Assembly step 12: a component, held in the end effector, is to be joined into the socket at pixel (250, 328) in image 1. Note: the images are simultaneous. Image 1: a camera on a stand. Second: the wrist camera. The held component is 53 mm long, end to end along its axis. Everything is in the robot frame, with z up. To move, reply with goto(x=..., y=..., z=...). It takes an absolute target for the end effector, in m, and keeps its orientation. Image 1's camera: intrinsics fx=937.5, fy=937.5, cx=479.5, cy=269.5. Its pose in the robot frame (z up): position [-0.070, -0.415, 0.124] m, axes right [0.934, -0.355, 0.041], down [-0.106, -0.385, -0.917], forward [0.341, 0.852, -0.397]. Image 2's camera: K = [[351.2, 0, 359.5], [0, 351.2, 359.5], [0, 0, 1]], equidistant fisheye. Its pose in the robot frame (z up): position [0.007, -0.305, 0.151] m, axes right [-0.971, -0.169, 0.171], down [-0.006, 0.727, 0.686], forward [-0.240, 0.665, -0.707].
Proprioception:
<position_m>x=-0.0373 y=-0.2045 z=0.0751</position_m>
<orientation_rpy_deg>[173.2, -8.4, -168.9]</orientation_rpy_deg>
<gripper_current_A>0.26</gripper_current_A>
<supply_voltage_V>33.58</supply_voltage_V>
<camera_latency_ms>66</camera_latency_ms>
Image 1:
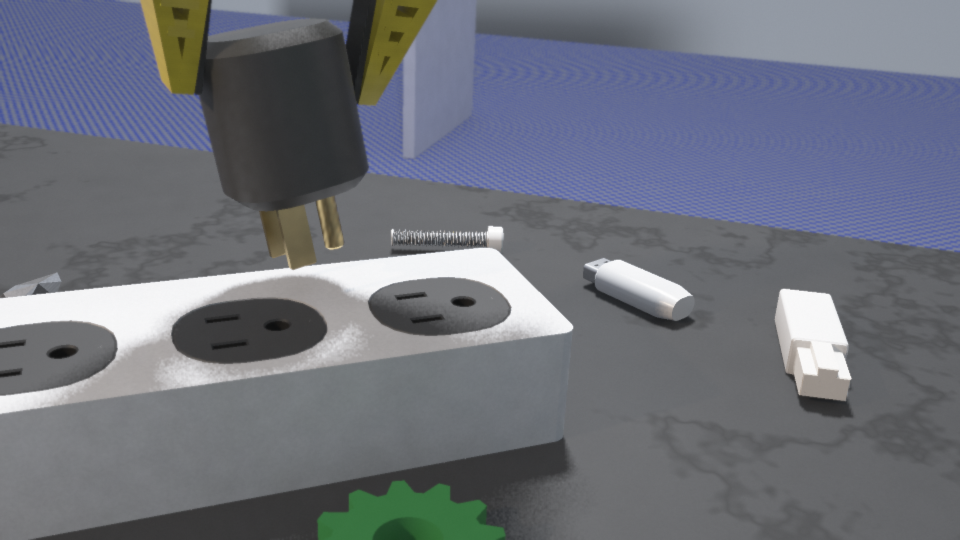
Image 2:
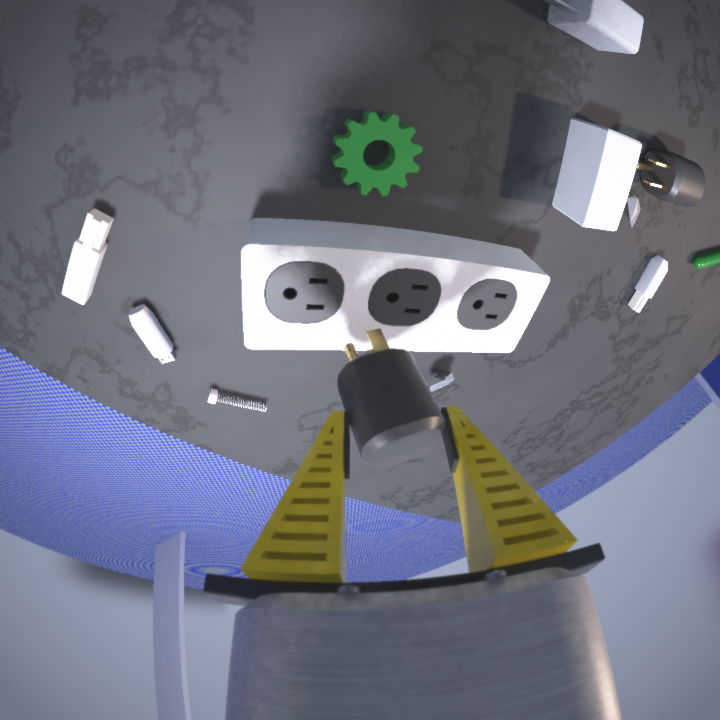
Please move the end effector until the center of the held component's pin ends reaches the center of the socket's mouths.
goto(x=-0.0552, y=-0.2232, z=0.0669)
